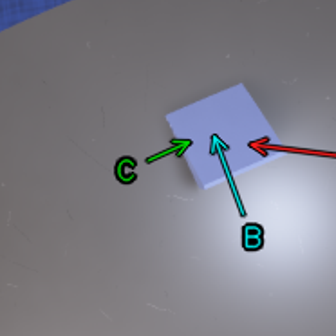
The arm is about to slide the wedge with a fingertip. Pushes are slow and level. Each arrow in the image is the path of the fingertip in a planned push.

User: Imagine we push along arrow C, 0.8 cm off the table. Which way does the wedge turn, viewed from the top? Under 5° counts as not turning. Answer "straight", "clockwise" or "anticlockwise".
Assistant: clockwise
